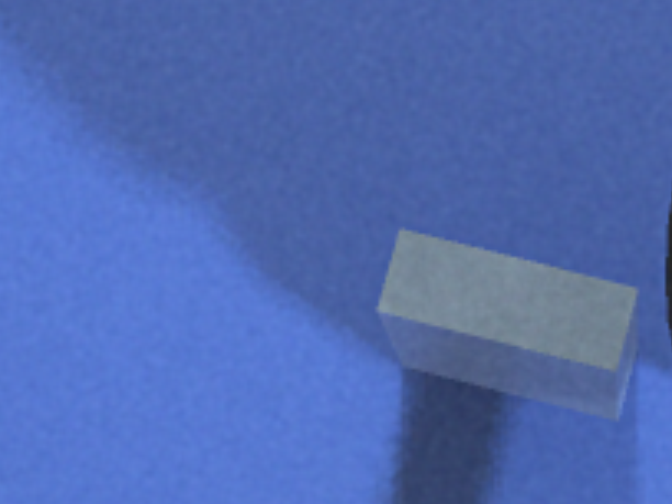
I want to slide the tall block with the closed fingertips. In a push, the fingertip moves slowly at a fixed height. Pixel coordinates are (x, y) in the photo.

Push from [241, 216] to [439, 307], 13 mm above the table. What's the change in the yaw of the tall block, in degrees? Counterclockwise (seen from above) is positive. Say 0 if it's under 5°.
0
